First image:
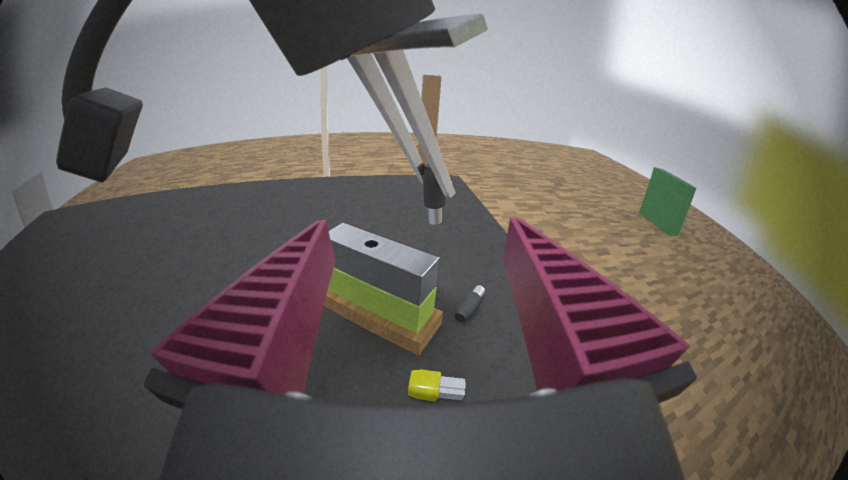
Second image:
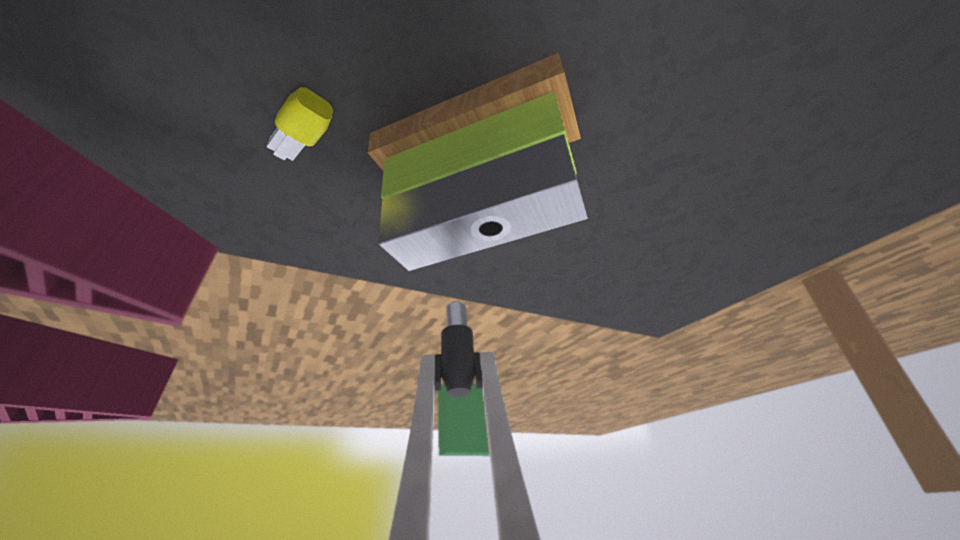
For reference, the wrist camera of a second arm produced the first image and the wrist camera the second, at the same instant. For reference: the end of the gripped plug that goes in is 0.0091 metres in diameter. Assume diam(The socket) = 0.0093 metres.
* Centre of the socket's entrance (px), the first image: (371, 243)
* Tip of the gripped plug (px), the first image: (434, 222)
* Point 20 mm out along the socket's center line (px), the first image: (370, 216)
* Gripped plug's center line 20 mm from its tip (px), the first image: (434, 195)
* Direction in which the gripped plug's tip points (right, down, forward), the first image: [0.04, 0.82, 0.58]
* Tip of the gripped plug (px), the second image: (455, 305)
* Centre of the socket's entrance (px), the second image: (490, 228)
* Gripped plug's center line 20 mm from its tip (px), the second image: (457, 345)
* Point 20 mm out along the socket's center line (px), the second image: (495, 273)
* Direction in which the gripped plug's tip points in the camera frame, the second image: [-0.07, -0.77, 0.63]
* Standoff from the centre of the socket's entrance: 11.6 mm
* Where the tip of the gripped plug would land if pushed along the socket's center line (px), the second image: (455, 283)
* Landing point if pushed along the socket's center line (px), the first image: (433, 237)

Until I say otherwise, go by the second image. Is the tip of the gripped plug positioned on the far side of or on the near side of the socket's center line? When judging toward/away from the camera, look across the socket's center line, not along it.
Far side

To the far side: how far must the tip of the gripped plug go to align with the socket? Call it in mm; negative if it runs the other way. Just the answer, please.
-38.7

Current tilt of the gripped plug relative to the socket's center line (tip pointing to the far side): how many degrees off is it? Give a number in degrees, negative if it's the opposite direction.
7

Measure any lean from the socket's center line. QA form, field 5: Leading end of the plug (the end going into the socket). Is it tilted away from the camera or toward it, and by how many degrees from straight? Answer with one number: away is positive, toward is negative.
7°

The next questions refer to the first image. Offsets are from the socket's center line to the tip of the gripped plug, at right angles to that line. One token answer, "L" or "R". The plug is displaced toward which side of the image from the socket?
R

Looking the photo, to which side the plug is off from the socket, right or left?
Right
